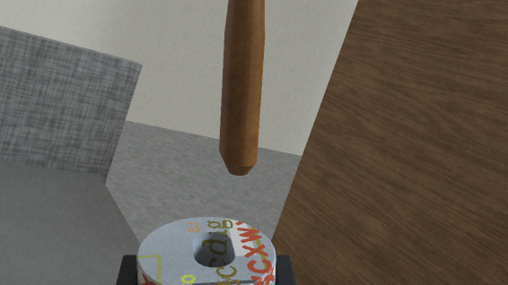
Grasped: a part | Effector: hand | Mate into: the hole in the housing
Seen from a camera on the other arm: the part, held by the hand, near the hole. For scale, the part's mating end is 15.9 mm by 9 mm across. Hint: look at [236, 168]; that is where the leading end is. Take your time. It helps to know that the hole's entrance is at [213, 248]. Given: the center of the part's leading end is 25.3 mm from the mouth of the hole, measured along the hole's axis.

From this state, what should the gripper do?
Tilt the part's tail end 3 degrees left, pivoting on its leading end. Roll it 4 degrees clockwise, as seen from its tail end. Shift the part 6.6 mm left. Then slide it straight in.
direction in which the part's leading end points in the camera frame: [-0.04, 0.97, 0.22]
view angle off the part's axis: 67 degrees
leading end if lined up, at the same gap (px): [213, 167]
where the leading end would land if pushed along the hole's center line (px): [236, 249]
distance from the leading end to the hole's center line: 6.6 mm
